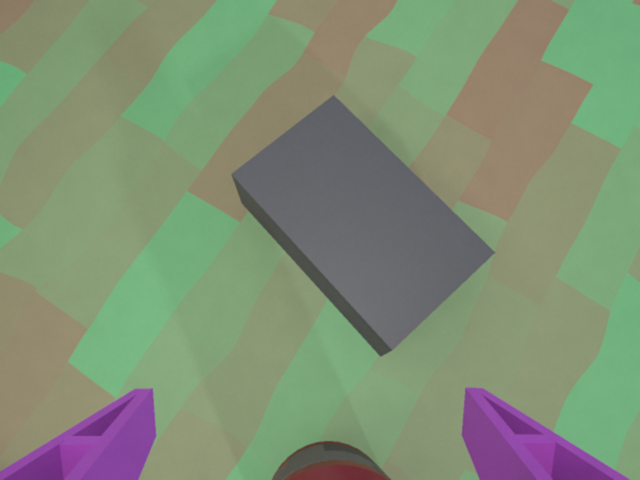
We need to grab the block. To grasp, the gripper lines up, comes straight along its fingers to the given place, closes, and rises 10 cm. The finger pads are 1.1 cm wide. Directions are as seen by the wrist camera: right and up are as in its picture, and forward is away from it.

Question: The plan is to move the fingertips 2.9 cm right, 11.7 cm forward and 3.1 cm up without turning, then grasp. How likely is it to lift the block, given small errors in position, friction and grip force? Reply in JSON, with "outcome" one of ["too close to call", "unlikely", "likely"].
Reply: {"outcome": "unlikely"}

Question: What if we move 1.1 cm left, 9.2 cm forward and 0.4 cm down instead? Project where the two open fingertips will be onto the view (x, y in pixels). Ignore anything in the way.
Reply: (205, 341) and (367, 341)

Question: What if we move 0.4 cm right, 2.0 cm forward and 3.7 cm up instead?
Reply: (200, 230) and (458, 231)
